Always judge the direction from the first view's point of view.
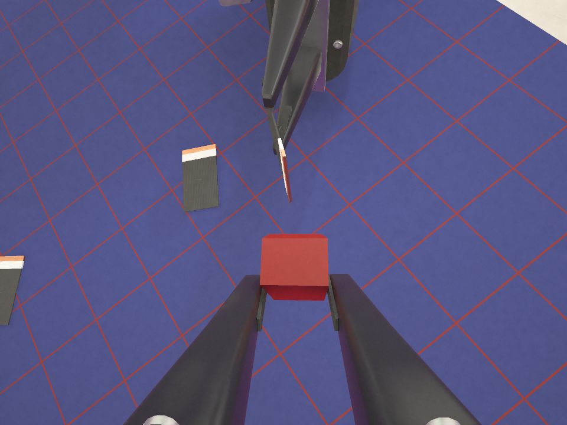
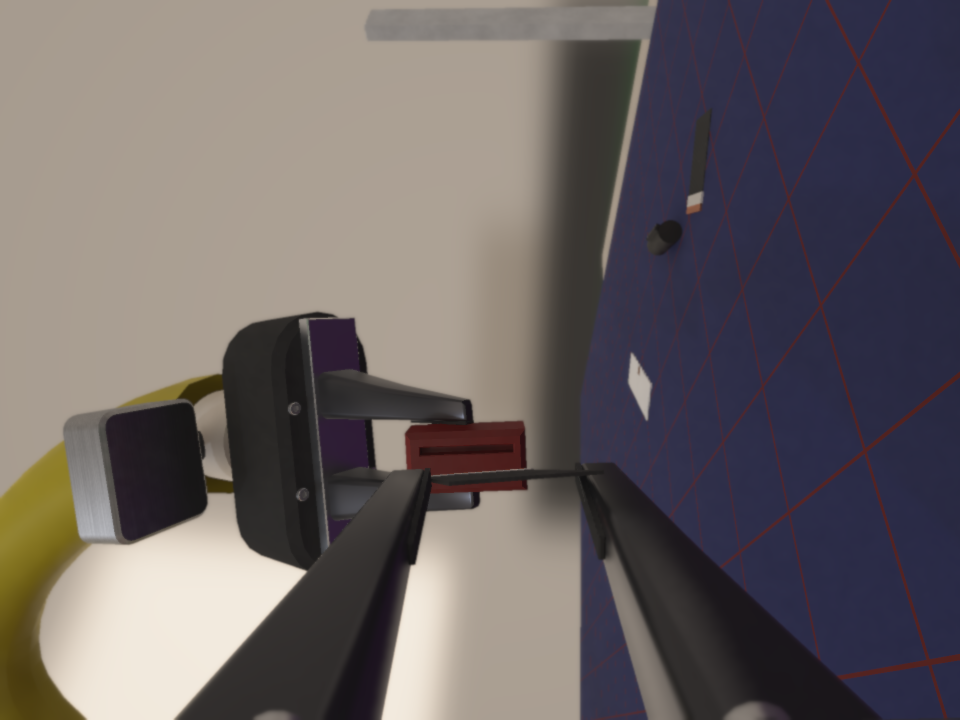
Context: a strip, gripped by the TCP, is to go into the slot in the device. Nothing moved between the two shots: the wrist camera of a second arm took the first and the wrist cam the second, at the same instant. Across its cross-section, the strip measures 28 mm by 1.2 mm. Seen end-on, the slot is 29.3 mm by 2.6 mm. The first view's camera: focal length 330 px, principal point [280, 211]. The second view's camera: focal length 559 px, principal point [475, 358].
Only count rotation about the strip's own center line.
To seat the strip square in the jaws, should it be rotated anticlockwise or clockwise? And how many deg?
anticlockwise, 2°
